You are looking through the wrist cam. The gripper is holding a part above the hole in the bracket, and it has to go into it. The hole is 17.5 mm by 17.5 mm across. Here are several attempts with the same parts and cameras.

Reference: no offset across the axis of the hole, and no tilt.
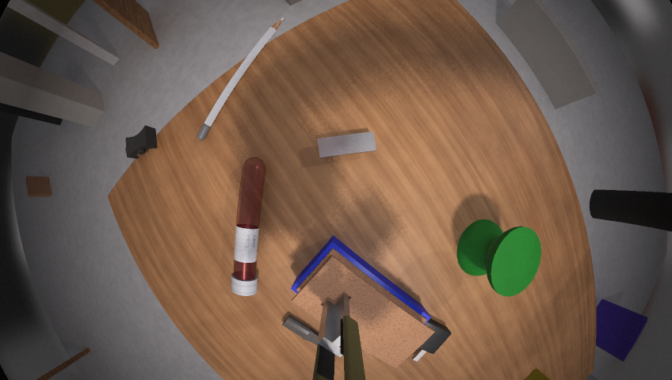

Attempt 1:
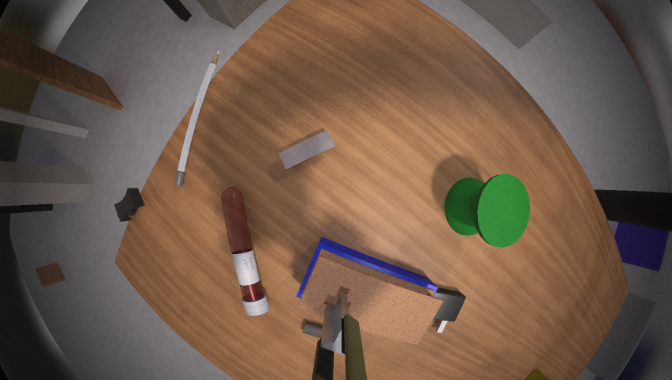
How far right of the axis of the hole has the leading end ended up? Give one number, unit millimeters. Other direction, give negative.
-0.4
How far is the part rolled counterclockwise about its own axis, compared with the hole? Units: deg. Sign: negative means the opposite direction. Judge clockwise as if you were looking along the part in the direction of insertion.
0
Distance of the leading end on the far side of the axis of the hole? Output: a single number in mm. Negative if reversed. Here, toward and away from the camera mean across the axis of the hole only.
-0.2
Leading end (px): (339, 303)
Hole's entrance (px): (340, 297)
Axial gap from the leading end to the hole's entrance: 9.5 mm

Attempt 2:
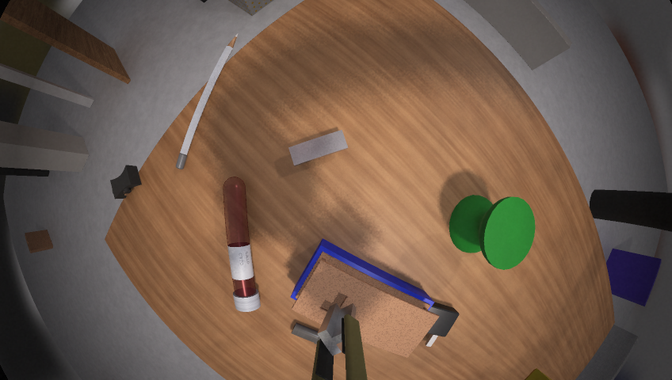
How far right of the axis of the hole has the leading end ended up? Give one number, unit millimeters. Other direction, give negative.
5.3
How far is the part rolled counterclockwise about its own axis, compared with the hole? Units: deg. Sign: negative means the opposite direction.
-29
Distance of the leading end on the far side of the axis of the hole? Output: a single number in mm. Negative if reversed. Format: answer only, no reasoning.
3.0
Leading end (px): (344, 310)
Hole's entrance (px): (336, 304)
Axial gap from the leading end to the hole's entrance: 4.3 mm

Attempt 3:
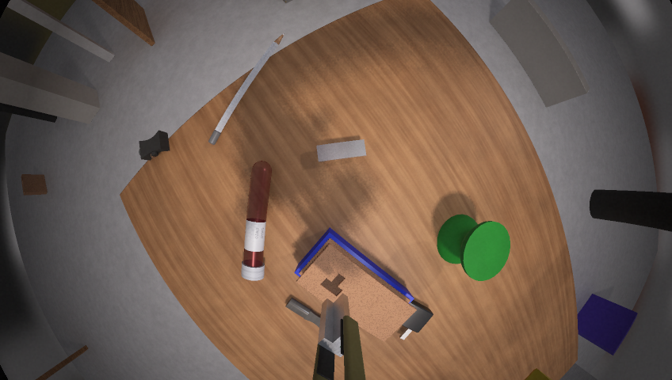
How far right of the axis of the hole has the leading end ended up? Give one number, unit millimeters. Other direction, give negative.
1.5
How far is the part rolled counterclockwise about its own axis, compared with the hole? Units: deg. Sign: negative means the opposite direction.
0
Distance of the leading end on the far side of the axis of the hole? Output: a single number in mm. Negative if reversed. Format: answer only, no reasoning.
-2.2
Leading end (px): (338, 302)
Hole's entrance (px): (335, 283)
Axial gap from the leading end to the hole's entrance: 38.2 mm

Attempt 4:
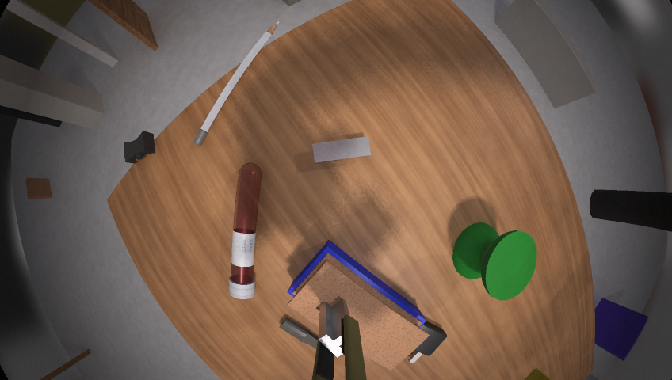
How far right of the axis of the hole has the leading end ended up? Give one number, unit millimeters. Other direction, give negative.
1.4
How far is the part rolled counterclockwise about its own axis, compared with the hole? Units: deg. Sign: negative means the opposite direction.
-11
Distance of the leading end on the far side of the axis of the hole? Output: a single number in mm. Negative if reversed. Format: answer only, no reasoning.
-1.8
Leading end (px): (335, 307)
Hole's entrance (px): (333, 307)
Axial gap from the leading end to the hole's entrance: 3.1 mm

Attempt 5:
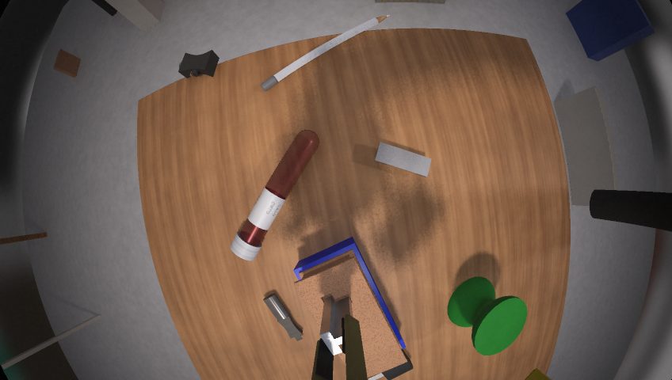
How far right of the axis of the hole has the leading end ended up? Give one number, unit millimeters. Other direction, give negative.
0.9
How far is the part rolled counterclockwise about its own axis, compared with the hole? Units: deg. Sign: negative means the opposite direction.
0
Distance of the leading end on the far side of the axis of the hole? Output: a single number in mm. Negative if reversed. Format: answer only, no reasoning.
0.0
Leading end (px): (339, 303)
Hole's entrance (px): (338, 303)
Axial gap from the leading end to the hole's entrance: 0.2 mm

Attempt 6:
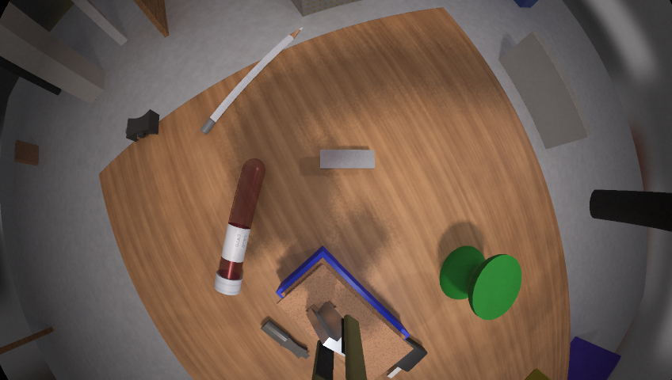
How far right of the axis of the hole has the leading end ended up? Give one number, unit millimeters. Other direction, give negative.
-1.3
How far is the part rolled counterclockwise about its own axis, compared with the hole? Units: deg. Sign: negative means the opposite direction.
7
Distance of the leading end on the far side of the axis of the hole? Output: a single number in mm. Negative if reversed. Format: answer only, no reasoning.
-1.2
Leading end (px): (321, 311)
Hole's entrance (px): (323, 311)
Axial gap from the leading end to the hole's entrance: 2.7 mm

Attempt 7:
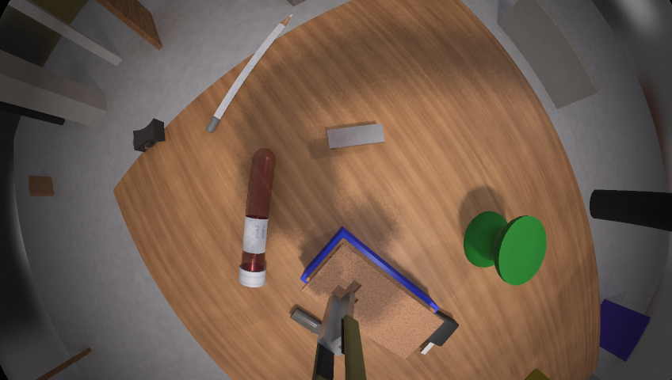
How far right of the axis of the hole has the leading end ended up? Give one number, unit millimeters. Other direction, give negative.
-3.5
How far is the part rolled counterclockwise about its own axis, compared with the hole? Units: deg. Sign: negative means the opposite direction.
-5
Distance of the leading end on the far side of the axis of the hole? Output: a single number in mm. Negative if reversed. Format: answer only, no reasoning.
3.5
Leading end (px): (344, 299)
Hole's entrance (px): (349, 291)
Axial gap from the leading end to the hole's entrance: 4.0 mm
